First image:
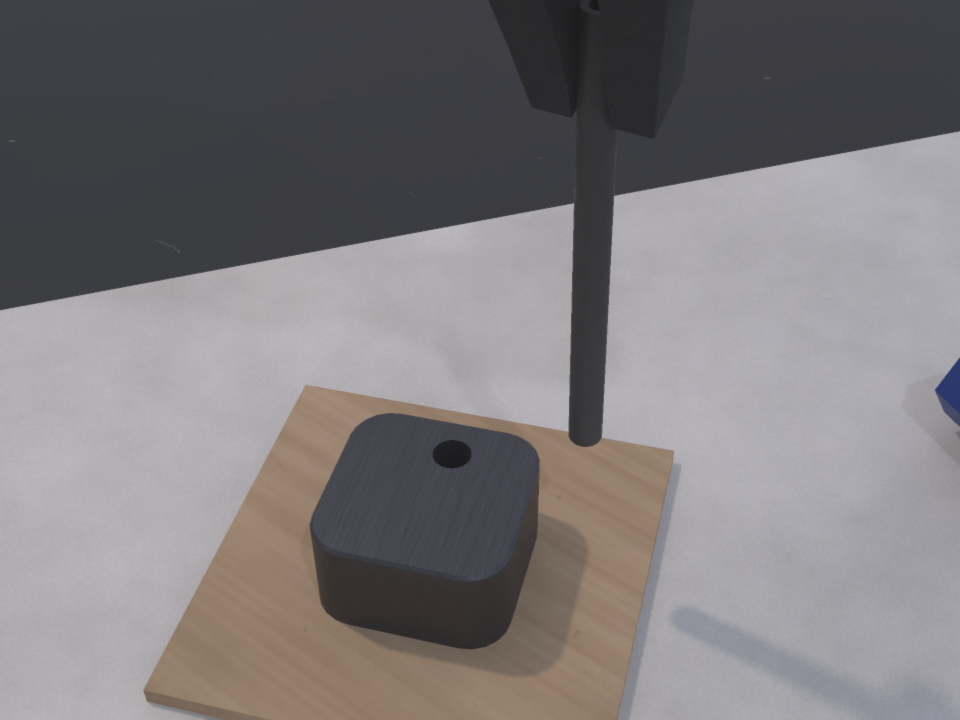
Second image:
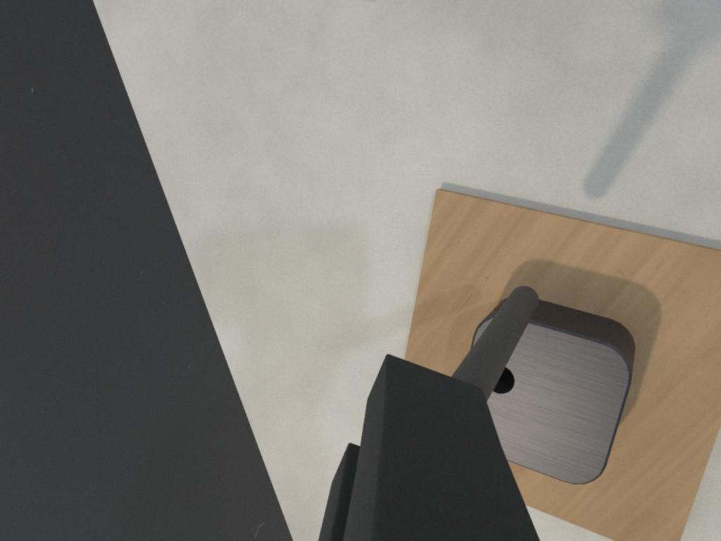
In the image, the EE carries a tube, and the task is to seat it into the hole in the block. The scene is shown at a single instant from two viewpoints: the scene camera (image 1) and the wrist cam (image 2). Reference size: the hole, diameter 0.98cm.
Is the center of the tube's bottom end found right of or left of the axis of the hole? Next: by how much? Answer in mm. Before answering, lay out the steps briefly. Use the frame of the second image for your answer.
Tip at [524, 299], hole at [499, 379]
Gap along the axis ≈ 19.7 mm
Pushed straight in, it lands at [537, 284]
Its miss has a component of 32.6 px right
Scale that way ≈ 3.24 px/mm
Offset = 32.6 / 3.24 = 10.1 mm
=> right, 10.1 mm
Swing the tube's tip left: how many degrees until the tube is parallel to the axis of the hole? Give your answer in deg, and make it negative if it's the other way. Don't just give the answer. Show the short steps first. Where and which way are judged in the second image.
Tip at [524, 299]
50 mm back along its center line: [486, 361]
If it were straight, that would be at [476, 355]
The difference has a component of 10.0 px right
At about 4.85 px/mm, that's 10.0 / 4.85 = 2.1 mm
Its tail end leans asin(2.1 / 50) = 2° that way, so its tip points left
=> -2
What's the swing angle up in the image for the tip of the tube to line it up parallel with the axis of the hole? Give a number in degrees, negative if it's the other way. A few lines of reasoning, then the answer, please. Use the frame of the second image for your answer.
Tip at [524, 299]
50 mm back along its center line: [486, 361]
If it were straight, that would be at [476, 355]
The difference has a component of 4.2 px down in the image
At about 4.63 px/mm, that's 4.2 / 4.63 = 0.9 mm
Its tail end leans asin(0.9 / 50) = 1° that way, so its tip points up in the image
=> -1
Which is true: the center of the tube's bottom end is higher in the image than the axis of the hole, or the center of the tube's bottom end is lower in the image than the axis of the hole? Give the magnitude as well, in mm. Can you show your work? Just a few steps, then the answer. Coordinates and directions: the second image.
Tip at [524, 299], hole at [499, 379]
Gap along the axis ≈ 19.7 mm
Pushed straight in, it lands at [537, 284]
Its miss has a component of 99.2 px up in the image
Scale that way ≈ 3.06 px/mm
Offset = 99.2 / 3.06 = 32.4 mm
=> higher, 32.4 mm
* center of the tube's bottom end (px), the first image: [585, 434]
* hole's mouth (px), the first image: [452, 454]
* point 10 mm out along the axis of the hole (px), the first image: [451, 425]
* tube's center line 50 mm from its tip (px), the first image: [591, 268]
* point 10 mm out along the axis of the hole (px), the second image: [491, 390]
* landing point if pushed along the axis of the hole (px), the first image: [581, 492]
